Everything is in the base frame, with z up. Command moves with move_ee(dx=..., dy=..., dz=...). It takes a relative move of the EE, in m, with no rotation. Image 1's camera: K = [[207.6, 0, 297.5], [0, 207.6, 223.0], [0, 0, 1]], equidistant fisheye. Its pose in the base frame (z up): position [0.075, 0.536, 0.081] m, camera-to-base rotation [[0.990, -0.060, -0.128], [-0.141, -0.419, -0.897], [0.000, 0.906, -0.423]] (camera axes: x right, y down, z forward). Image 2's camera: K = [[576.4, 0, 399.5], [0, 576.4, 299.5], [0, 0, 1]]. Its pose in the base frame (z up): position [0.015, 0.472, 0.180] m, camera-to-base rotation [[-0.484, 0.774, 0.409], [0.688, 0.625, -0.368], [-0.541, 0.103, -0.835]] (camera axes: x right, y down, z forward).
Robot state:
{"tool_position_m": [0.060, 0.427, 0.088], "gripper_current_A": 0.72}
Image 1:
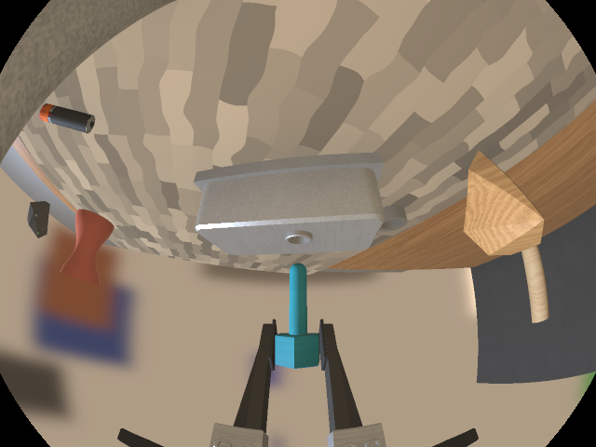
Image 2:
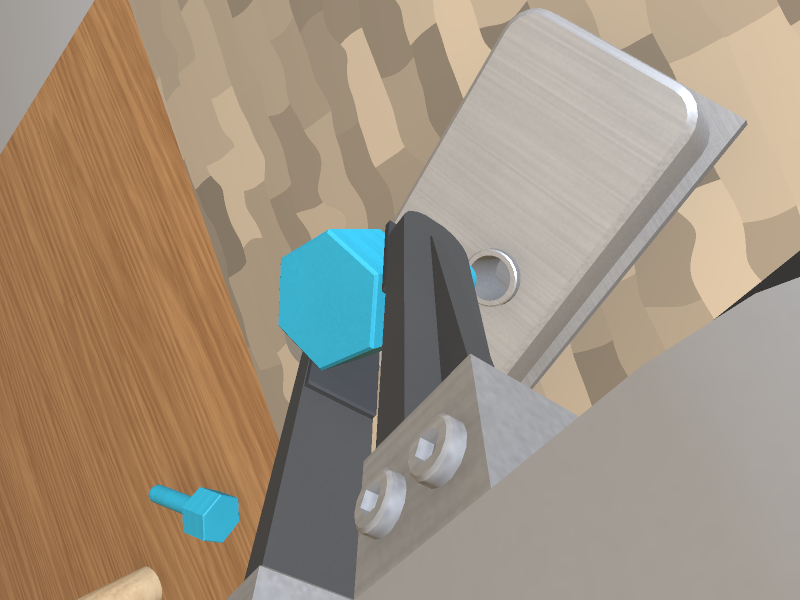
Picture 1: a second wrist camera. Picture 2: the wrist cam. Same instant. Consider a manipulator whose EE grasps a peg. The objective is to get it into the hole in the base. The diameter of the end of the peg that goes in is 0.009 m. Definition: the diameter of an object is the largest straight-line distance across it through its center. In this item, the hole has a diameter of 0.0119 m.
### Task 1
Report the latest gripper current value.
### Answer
0.72 A
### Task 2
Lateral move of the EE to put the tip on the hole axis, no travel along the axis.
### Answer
move_ee(dx=0.000, dy=0.001, dz=0.000)
